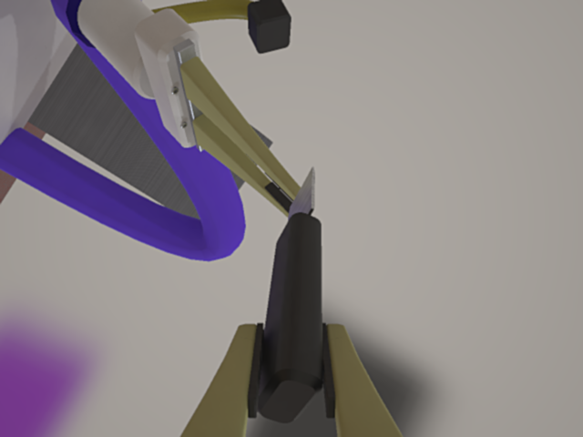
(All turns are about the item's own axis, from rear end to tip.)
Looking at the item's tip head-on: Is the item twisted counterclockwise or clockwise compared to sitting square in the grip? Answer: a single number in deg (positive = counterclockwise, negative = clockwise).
24.8

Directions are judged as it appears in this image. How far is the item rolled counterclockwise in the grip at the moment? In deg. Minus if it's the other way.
-24.8

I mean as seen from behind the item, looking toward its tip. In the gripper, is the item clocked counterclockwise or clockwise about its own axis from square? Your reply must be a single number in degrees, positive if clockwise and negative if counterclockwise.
24.8
